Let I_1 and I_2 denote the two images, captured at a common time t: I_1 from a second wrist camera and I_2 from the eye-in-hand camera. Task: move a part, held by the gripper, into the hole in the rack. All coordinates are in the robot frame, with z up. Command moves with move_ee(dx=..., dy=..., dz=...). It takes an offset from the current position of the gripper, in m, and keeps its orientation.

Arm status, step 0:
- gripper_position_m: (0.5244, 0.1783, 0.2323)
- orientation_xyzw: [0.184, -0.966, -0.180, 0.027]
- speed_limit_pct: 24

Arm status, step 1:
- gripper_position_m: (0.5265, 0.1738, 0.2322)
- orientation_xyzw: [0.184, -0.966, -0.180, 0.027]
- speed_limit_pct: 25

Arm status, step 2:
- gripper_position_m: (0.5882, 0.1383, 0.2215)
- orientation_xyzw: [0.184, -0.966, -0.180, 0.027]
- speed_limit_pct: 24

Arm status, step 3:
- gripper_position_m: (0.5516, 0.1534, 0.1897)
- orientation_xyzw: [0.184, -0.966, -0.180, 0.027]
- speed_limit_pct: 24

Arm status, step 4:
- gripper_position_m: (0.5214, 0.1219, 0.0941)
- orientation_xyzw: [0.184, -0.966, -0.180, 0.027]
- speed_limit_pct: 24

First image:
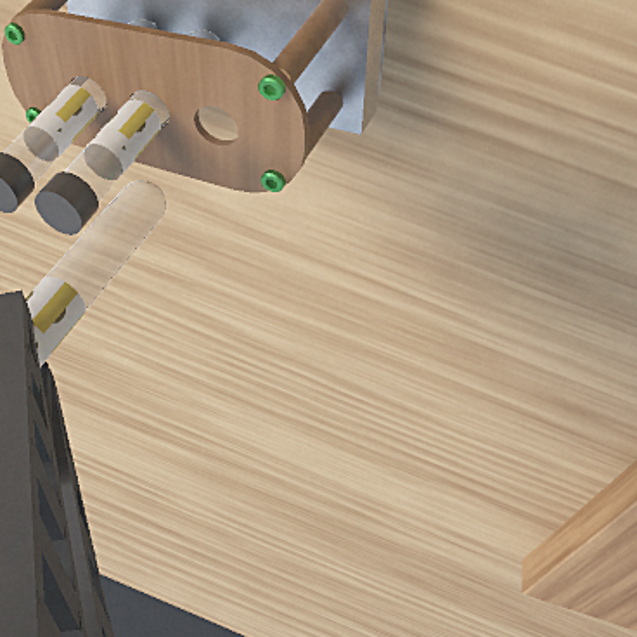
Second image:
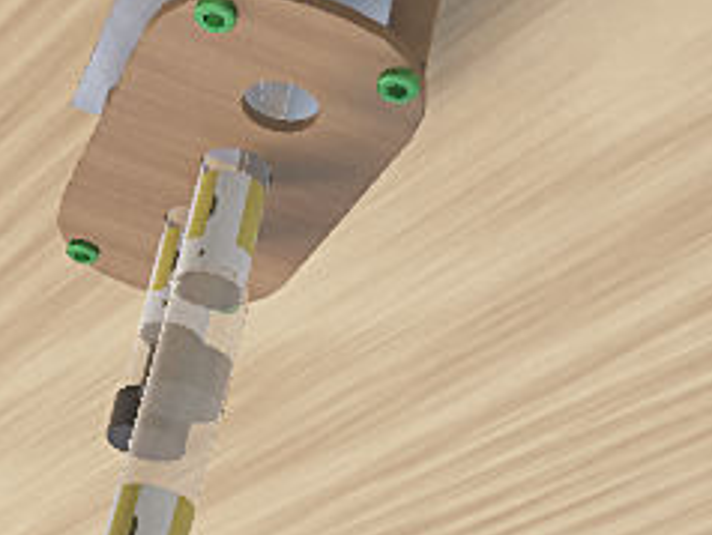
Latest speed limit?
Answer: 24%

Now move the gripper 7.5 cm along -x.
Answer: move_ee(dx=-0.0750, dy=0.0000, dz=0.0000)

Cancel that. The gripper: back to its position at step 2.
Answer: move_ee(dx=0.0668, dy=0.0164, dz=0.1274)
